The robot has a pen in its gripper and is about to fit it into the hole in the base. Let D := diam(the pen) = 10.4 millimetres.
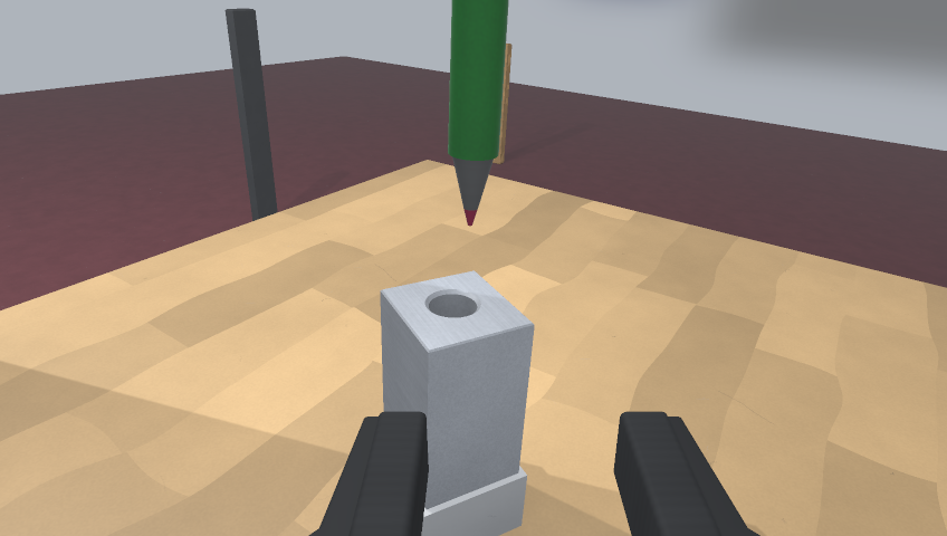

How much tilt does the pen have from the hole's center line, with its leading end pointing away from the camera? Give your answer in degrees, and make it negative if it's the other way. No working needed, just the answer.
0

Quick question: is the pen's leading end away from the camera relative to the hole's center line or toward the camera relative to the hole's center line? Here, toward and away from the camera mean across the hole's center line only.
away
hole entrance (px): [453, 302]
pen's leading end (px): [470, 225]
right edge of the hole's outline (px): [477, 303]
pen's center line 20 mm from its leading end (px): [474, 133]
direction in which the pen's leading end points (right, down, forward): [-0.05, 0.90, 0.44]
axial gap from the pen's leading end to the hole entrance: 17 mm
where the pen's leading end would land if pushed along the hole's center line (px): [466, 294]
